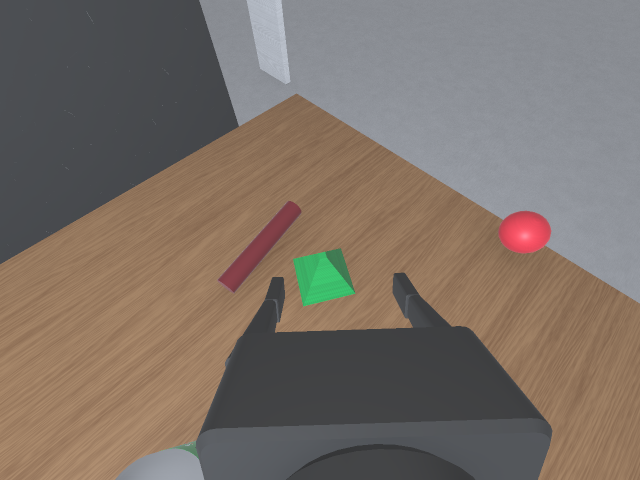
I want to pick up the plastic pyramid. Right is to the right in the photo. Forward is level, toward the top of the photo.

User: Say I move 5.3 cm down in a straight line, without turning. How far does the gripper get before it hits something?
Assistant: All the way
